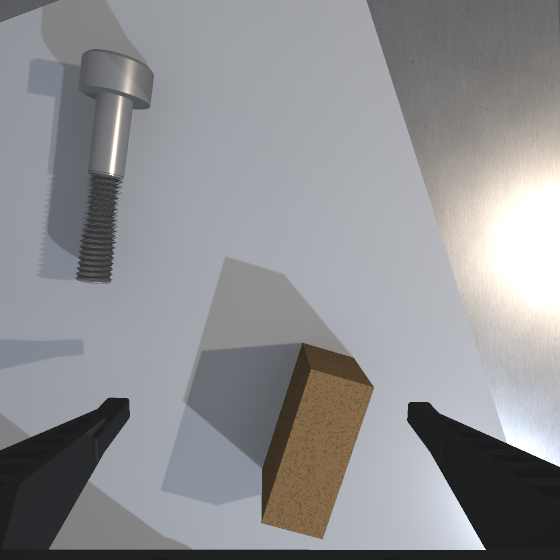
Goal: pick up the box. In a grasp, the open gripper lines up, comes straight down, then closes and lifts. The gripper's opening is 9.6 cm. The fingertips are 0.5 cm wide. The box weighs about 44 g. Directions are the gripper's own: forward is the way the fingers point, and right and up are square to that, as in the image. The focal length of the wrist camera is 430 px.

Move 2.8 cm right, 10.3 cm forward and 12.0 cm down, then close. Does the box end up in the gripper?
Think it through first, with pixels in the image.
Open fingertips: [232, 527] and [386, 528]
Their height above the table: 2.7 cm
Way in: clear.
Between the pads: nothing. They close 1.1 cm to the side of it.
Answer: No.
